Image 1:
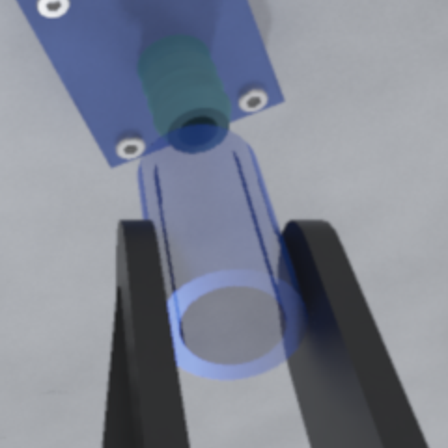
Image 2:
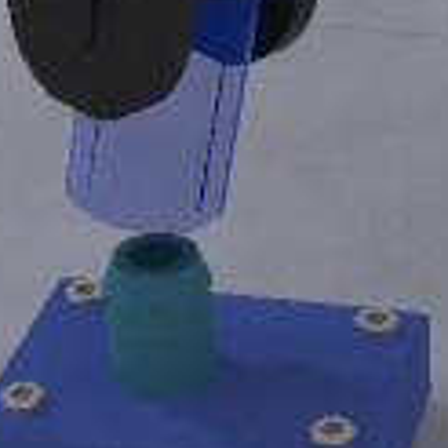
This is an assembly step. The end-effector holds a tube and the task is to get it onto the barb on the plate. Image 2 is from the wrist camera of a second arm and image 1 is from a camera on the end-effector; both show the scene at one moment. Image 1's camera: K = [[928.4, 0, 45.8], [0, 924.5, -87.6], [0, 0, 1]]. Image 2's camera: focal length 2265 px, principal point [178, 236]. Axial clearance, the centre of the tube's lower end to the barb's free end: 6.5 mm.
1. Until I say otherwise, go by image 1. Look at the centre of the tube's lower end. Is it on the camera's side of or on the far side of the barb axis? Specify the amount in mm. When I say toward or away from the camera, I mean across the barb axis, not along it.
1.6 mm to the far side

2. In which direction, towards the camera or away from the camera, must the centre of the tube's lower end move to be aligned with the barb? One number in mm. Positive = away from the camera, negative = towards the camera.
-1.6

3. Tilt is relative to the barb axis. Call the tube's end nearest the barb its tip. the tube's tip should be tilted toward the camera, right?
yes

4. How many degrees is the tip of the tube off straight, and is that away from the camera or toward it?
10.9°, away from the camera

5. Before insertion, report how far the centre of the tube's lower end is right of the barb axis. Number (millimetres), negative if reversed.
-2.3

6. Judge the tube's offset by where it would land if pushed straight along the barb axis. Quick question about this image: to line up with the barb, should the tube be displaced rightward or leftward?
It should be displaced rightward.

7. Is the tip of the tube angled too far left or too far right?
Too far right

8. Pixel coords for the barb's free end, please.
[198, 131]

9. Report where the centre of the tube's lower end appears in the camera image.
[197, 173]

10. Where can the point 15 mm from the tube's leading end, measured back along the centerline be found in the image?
[213, 243]

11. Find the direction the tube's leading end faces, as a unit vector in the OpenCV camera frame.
[0.00, -0.39, 0.92]

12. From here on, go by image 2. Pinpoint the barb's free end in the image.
[155, 254]

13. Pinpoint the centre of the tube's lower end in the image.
[145, 194]

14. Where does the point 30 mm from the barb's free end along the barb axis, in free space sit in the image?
[135, 19]

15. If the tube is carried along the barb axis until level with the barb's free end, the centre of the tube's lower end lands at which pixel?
[149, 242]

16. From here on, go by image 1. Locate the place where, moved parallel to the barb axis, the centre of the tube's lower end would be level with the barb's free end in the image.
[186, 142]

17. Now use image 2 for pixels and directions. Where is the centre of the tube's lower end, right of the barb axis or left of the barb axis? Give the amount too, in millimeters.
0.5 mm left
